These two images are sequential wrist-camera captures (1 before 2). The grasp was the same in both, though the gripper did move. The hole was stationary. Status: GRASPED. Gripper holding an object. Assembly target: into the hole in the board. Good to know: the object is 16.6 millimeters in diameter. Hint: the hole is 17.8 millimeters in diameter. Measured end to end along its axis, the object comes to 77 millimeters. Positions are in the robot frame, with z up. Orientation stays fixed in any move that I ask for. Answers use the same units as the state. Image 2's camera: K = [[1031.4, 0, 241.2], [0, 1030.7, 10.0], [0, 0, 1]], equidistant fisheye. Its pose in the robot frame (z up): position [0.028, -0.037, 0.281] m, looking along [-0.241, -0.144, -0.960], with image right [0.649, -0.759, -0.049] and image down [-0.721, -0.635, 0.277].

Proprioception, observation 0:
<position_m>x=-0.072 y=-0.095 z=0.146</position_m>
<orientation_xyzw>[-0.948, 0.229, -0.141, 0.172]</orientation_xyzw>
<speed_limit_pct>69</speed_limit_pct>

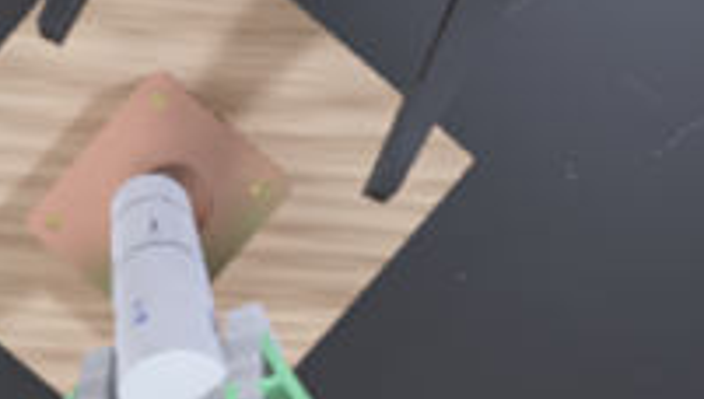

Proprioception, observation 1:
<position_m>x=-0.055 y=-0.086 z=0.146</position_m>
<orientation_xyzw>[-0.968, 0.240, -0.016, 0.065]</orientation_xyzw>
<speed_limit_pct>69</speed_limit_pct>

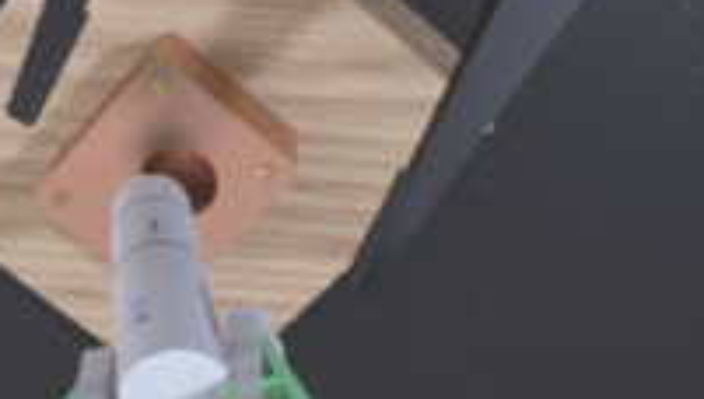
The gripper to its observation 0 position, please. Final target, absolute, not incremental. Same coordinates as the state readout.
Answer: x=-0.072 y=-0.095 z=0.146

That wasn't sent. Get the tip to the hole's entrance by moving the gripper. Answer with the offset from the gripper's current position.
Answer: x=0.003 y=-0.003 z=-0.014
